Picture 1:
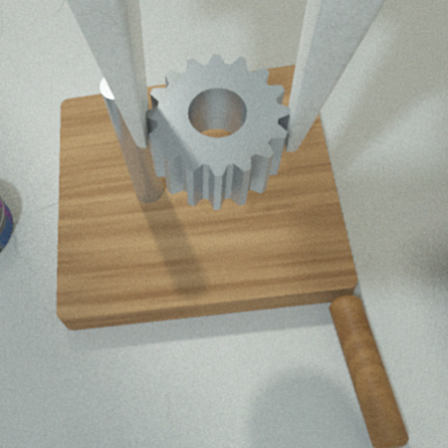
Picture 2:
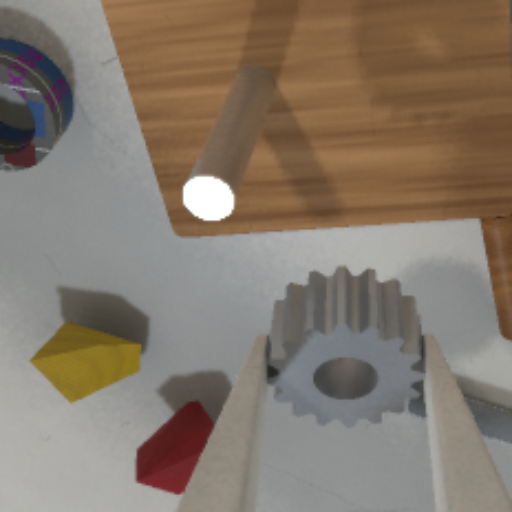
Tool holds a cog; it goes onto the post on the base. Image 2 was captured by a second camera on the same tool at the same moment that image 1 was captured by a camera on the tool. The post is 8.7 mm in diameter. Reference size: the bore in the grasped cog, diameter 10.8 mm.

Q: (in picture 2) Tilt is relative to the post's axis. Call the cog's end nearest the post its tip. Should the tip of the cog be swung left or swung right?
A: It should be swung right.

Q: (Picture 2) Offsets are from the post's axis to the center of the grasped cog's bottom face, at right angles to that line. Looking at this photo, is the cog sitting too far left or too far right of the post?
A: It's sitting too far right.

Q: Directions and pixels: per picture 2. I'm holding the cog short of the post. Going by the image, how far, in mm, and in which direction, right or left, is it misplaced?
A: 28.0 mm, right

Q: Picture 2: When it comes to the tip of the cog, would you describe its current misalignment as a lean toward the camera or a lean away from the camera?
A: Toward

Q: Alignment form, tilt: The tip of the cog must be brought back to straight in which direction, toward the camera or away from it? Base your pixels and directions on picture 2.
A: The tip must be brought back 4° away from the camera.

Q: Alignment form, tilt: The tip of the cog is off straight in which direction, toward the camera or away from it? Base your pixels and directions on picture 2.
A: The tip is off straight by 4° toward the camera.

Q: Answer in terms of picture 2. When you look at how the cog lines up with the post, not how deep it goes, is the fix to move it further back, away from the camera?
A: No

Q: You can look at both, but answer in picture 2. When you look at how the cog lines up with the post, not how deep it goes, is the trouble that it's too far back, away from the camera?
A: Yes
